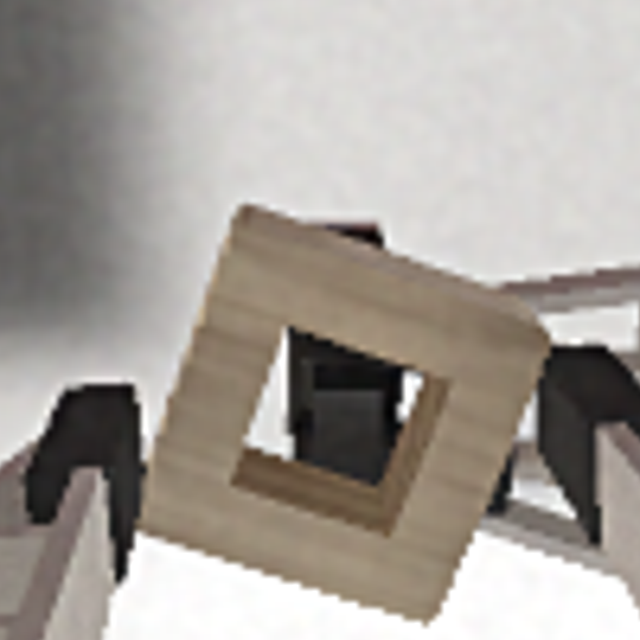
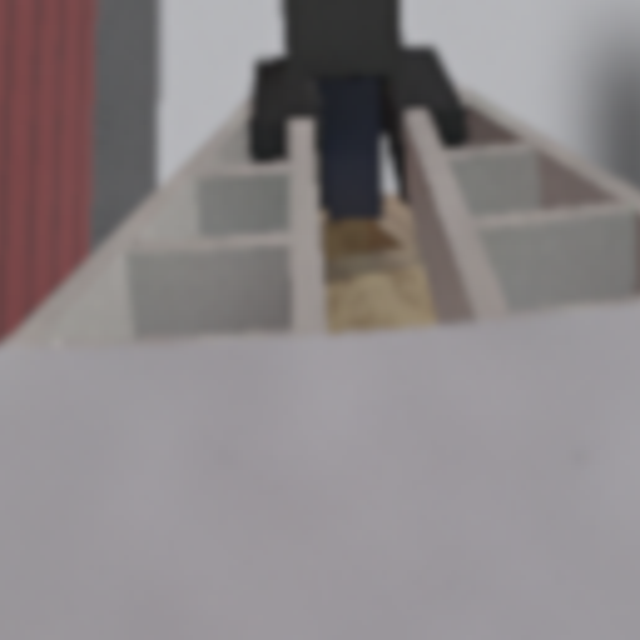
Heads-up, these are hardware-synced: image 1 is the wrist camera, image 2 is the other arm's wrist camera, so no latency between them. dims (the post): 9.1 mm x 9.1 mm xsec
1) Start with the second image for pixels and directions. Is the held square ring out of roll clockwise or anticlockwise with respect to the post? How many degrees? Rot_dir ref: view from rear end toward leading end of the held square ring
clockwise, 19°
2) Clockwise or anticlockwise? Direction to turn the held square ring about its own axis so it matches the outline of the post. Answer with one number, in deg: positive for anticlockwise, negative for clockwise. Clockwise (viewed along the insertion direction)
19
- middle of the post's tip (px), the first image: (346, 422)
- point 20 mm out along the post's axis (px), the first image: (348, 468)
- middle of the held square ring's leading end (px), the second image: (323, 239)
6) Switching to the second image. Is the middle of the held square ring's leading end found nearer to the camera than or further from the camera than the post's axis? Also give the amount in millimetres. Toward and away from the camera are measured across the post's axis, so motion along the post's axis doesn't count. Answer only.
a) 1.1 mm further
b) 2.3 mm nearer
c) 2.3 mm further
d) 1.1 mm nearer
c
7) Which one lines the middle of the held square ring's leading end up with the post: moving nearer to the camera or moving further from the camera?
nearer
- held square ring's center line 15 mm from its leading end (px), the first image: (339, 426)
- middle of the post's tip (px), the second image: (356, 210)
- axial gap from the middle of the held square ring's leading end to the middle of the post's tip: 5.1 mm
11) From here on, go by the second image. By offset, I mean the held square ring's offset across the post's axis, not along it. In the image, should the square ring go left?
No
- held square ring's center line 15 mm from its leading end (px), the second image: (329, 327)
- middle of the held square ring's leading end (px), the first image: (332, 392)
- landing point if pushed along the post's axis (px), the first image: (332, 382)
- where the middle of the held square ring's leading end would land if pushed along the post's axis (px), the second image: (321, 208)
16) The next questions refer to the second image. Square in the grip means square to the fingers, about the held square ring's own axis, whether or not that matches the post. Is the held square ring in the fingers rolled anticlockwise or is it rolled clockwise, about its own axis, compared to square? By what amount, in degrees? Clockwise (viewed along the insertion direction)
clockwise, 24°
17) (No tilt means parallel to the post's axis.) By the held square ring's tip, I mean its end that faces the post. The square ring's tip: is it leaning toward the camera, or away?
away
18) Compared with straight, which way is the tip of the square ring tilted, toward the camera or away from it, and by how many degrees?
Away from the camera, 3°
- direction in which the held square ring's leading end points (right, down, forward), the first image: [0.07, -0.15, 0.99]
